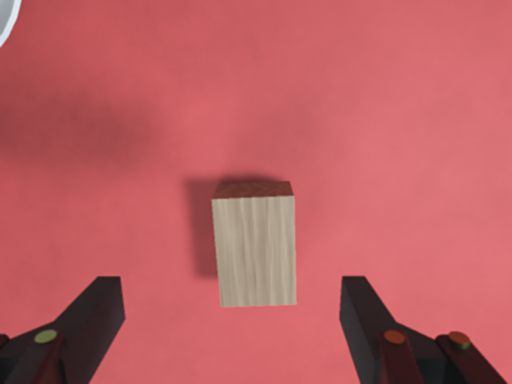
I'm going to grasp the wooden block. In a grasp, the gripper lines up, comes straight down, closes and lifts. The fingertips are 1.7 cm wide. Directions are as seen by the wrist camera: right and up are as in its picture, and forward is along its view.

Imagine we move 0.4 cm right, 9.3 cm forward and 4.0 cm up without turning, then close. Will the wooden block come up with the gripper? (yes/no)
no
